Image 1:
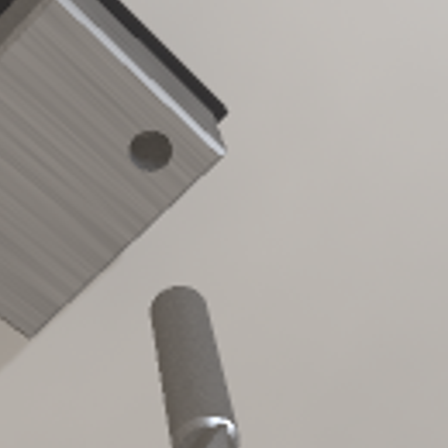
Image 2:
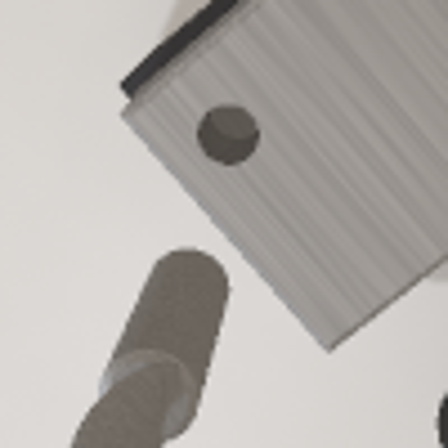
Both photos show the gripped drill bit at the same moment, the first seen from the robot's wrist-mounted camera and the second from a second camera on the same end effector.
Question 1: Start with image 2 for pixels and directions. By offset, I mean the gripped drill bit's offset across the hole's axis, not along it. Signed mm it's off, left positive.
-1 mm
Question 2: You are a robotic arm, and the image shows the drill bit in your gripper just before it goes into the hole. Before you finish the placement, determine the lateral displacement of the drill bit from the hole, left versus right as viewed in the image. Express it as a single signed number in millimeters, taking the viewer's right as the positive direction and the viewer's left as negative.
+1 mm
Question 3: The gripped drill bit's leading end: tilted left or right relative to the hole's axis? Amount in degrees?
0 degrees
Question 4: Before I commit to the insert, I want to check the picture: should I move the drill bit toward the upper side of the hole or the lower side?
Move it toward the upper side in the picture.
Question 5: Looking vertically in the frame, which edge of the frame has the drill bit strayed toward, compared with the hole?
The bottom edge
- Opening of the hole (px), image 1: (150, 151)
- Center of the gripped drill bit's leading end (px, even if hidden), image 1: (178, 307)
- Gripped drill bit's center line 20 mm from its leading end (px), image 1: (192, 380)
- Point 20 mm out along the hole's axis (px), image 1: (158, 190)
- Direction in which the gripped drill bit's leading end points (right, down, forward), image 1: [-0.15, -0.57, 0.81]
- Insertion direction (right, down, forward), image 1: [-0.15, -0.56, 0.81]
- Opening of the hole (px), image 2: (228, 134)
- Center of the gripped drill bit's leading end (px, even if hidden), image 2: (189, 286)
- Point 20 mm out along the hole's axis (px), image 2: (216, 164)
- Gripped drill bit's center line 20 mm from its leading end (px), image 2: (167, 344)
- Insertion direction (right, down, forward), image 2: [0.19, -0.23, 0.96]
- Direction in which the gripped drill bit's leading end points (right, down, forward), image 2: [0.19, -0.22, 0.96]
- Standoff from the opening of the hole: 70 mm
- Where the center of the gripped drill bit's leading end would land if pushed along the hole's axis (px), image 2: (236, 150)
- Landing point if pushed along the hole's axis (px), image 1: (143, 141)
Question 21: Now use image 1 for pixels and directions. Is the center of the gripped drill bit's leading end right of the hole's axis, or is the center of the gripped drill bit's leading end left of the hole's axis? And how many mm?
1 mm left
